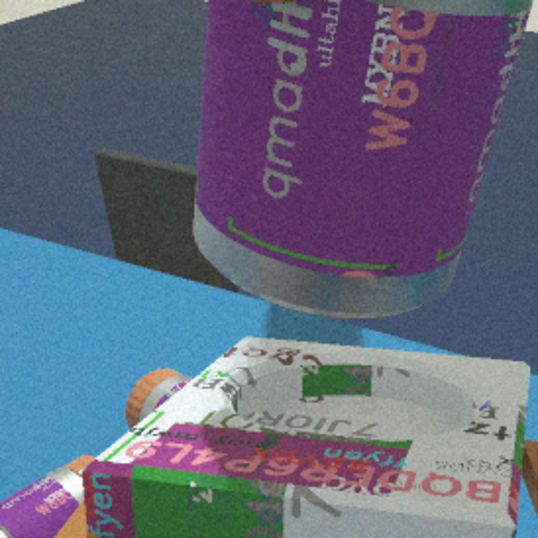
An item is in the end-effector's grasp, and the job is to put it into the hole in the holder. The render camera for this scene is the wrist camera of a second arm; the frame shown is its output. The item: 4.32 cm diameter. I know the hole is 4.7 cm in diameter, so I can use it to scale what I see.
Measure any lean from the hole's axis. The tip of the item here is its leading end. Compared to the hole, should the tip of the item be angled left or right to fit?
Right.

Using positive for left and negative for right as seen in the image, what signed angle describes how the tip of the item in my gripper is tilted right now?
8°

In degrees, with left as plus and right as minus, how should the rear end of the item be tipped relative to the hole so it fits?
+8°

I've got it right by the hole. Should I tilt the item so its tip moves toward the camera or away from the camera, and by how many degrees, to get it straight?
Tip toward the camera, 15°

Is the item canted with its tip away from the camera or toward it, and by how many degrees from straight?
Tip away from the camera, 15°

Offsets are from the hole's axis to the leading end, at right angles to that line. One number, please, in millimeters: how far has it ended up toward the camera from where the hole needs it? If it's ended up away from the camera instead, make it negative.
+12.1 mm

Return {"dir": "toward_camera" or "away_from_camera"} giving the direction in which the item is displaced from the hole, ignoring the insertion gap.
{"dir": "toward_camera"}

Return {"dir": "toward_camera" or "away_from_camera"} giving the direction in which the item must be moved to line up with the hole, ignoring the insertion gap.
{"dir": "away_from_camera"}

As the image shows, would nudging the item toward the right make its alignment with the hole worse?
No

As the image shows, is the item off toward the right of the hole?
No
